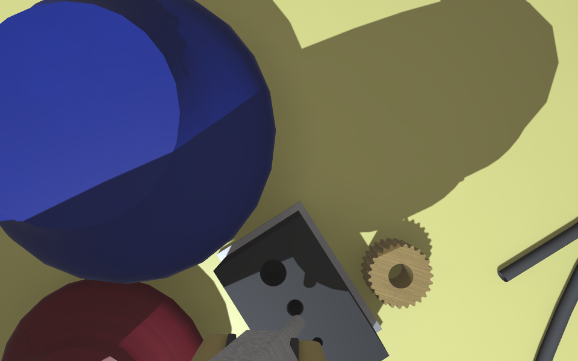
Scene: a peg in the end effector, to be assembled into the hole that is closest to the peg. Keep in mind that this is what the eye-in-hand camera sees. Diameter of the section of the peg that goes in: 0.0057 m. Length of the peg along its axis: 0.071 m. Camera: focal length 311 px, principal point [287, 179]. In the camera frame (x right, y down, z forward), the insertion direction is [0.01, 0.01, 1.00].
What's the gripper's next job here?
Swing the peg's rear end 13 degrees right and 9 degrees farther from the camera, pivoting on its leading end. Move the peg 0.9 mm left. Then slide it straight in.
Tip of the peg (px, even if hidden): [298, 322]
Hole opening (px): [295, 307]
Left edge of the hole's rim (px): [287, 308]
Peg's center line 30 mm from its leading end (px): [277, 349]
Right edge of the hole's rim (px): [303, 307]
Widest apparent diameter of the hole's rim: 16 px
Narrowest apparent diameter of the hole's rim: 16 px
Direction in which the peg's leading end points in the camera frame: [0.24, 0.16, 0.96]
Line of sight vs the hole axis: 22 degrees
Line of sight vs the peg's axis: 19 degrees
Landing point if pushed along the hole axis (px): [297, 306]
